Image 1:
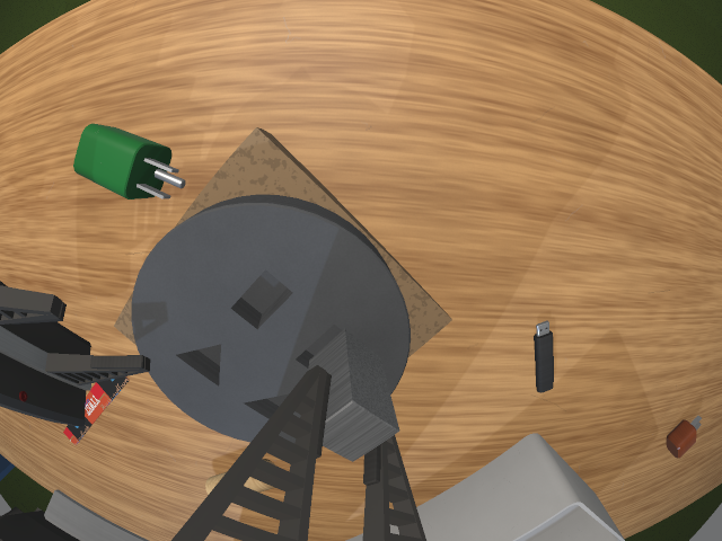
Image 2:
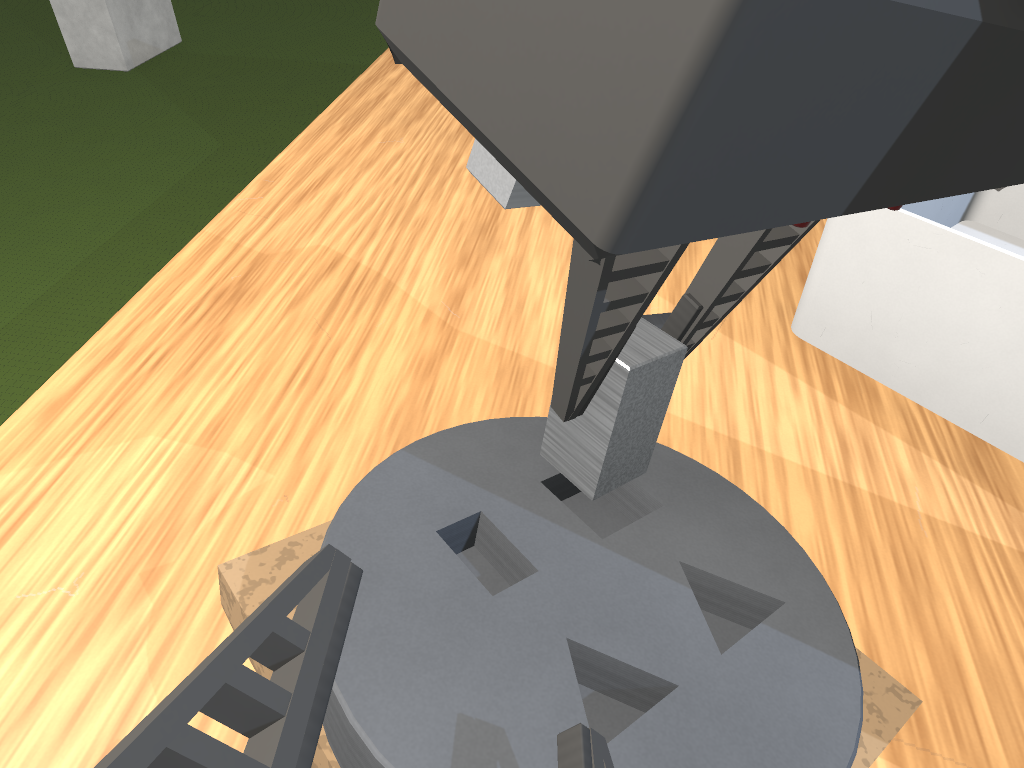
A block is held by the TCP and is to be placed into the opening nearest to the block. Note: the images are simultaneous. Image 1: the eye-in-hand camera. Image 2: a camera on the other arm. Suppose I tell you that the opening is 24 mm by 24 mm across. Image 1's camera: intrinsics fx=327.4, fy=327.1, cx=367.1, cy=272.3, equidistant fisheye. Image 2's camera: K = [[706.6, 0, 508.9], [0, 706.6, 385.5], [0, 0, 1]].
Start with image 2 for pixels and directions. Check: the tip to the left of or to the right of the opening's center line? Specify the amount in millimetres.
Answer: 4.7 mm left
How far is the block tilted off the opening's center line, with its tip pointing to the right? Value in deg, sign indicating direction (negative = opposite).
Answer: +1
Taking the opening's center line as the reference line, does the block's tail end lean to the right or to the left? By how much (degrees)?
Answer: 1 degree left
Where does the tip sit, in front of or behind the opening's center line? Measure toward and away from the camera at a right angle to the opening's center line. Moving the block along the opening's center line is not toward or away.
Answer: Behind
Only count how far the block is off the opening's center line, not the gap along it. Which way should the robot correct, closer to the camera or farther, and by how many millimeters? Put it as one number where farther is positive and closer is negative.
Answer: -3.0 mm
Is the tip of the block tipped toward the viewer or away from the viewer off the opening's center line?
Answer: Away
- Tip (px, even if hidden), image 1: (345, 358)
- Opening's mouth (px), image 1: (335, 358)
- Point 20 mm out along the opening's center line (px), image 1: (338, 389)
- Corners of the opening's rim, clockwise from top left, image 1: (295, 359), (334, 324), (374, 356), (336, 387)
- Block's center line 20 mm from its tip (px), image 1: (348, 391)
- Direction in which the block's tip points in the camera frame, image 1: [-0.11, -0.35, 0.93]
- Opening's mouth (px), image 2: (601, 493)
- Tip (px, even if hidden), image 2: (592, 464)
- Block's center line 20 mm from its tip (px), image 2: (608, 406)
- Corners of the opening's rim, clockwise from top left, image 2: (540, 481), (601, 454), (663, 505), (602, 539)
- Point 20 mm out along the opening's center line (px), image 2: (620, 436)
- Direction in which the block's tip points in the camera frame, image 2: [-0.13, 0.81, 0.58]
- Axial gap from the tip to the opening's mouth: 6.1 mm
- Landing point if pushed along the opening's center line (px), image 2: (587, 481)
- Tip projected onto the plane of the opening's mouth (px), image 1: (344, 350)
